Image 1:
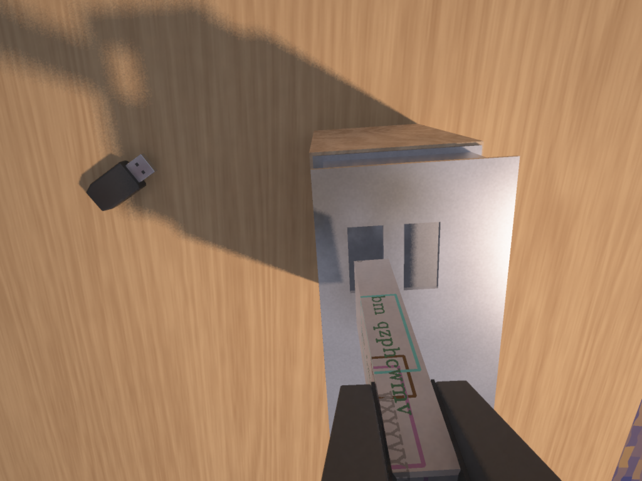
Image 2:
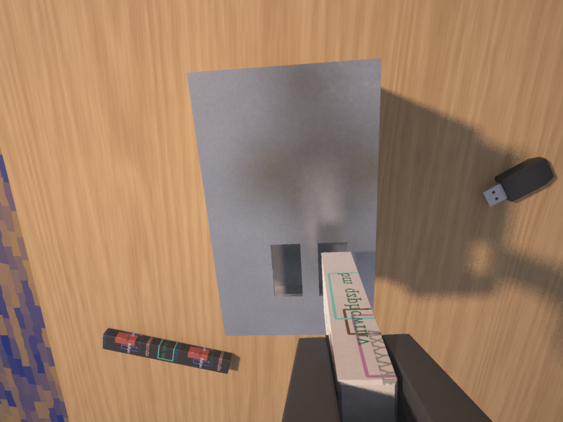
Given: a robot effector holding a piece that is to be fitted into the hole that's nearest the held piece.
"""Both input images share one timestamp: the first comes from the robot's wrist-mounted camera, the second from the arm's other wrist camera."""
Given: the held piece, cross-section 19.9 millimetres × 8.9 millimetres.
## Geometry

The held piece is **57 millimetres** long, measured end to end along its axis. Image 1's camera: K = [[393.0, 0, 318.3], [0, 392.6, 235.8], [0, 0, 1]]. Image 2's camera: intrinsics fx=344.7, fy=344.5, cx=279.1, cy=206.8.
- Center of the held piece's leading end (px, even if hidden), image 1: (371, 290)
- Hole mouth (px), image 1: (366, 260)
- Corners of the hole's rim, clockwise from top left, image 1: (347, 227), (383, 225), (384, 291), (350, 293)
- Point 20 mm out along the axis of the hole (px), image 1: (374, 291)
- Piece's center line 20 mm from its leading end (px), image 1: (383, 341)
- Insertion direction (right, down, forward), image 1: [0.01, -0.33, 0.94]
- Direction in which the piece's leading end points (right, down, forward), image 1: [-0.01, -0.44, 0.90]
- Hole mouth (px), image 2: (333, 269)
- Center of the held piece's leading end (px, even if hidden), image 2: (336, 281)
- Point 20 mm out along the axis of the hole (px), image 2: (339, 303)
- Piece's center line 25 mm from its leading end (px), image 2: (345, 325)
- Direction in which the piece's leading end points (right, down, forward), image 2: [0.07, -0.22, 0.97]
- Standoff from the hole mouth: 13.0 mm
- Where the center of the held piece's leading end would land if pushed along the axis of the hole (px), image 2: (333, 261)
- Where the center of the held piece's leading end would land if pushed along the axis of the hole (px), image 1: (366, 270)
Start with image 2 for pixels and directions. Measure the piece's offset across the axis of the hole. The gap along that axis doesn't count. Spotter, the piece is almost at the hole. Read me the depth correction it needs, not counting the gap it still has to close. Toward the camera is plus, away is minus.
-3.4 mm
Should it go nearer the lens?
No
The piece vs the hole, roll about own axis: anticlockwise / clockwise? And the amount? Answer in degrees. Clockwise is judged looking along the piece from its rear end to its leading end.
1° anticlockwise
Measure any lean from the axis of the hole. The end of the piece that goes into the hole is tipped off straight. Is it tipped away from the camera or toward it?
away
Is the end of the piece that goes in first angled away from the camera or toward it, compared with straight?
away
